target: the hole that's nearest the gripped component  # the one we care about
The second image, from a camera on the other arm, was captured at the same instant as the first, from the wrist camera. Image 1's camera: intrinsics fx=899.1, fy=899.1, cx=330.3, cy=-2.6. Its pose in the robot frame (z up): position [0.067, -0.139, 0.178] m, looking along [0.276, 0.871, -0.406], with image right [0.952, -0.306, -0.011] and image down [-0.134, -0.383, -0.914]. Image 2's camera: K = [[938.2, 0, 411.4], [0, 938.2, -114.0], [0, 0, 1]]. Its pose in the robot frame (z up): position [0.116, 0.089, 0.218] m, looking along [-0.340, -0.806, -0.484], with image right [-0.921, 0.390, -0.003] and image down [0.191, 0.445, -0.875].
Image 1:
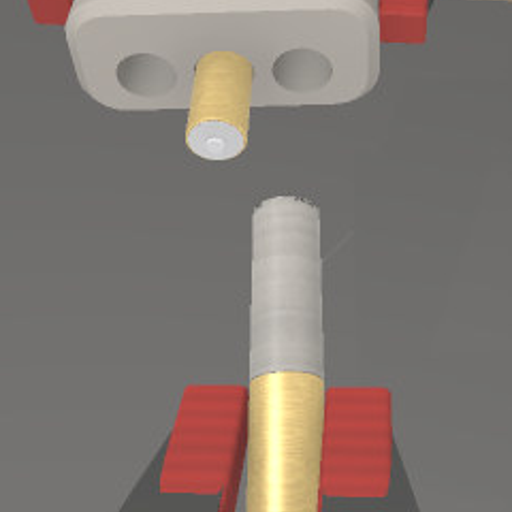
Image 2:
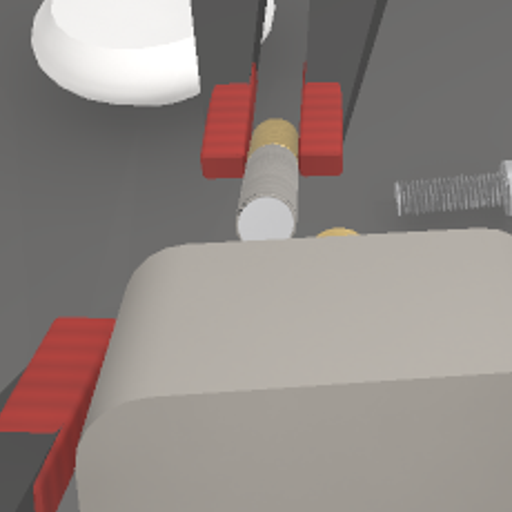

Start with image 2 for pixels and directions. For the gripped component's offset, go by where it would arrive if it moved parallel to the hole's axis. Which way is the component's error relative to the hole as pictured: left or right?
Right
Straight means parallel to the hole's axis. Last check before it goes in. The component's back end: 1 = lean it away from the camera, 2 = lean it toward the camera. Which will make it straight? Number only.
2
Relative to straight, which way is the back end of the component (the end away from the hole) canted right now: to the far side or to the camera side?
Far side
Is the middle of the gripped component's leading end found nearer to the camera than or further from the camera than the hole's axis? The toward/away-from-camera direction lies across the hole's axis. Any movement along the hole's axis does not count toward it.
Further
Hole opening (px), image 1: (302, 70)
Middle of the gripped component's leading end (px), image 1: (286, 210)
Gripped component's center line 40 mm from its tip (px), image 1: (287, 489)
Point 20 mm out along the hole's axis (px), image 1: (300, 153)
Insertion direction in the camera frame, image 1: [-0.01, -0.62, 0.78]
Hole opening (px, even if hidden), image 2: (236, 336)
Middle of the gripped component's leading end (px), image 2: (265, 224)
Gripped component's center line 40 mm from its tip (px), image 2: (274, 147)
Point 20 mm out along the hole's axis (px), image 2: (248, 248)
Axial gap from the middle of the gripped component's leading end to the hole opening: 30 mm
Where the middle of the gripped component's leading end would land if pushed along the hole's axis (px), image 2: (253, 349)
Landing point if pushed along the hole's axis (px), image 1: (291, 80)
